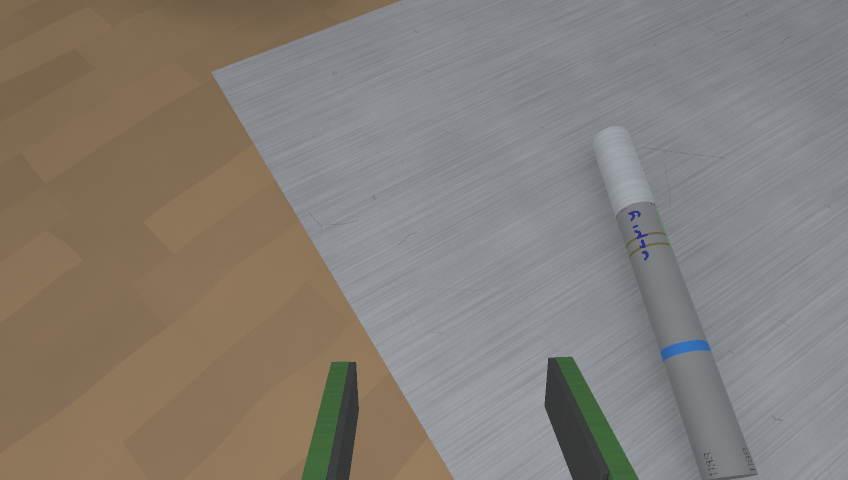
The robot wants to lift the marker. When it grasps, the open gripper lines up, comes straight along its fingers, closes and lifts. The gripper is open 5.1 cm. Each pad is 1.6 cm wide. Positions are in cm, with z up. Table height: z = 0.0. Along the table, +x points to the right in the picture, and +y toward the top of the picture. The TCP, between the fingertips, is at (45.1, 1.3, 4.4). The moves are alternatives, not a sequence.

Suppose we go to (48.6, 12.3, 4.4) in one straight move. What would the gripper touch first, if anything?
Nothing

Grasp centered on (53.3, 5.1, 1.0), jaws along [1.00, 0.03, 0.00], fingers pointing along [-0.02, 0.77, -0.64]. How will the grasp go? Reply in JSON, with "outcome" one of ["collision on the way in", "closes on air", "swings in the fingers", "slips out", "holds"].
{"outcome": "holds"}

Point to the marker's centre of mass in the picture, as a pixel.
(658, 277)

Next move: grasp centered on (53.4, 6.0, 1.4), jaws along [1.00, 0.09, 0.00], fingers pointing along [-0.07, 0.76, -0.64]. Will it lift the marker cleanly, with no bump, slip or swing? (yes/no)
yes

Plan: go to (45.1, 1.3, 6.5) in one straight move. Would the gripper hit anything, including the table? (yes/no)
no

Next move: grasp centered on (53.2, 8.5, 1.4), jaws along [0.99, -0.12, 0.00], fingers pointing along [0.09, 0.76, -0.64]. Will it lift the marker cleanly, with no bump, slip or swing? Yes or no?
Yes

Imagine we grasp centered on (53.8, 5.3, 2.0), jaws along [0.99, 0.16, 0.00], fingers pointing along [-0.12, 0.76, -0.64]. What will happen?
It slips out as the fingers close.

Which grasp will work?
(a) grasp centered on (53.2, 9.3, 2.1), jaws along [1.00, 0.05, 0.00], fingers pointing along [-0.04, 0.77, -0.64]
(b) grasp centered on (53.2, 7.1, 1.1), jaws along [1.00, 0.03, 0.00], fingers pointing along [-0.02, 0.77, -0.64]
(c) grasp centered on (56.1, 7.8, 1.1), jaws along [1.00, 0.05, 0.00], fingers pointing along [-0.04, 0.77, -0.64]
(b)

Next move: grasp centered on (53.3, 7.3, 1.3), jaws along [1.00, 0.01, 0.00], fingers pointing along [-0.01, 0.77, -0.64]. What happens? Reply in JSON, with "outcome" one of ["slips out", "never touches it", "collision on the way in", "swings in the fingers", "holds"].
{"outcome": "holds"}

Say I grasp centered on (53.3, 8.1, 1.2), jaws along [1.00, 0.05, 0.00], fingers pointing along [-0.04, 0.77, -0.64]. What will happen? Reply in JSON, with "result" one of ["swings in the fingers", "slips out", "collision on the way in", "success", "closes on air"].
{"result": "success"}
